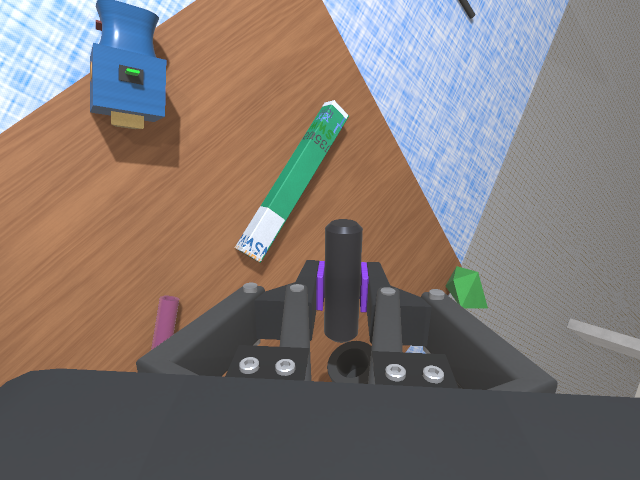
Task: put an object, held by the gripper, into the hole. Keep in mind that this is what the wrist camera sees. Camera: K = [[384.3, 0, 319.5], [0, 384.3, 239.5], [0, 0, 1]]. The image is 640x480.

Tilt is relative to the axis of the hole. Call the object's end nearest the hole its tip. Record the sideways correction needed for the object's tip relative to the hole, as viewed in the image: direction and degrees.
Right, 21°
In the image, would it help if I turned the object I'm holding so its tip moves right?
Yes
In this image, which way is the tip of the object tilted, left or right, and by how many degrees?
Left, 21 degrees
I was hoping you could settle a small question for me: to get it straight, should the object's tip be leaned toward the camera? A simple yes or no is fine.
No
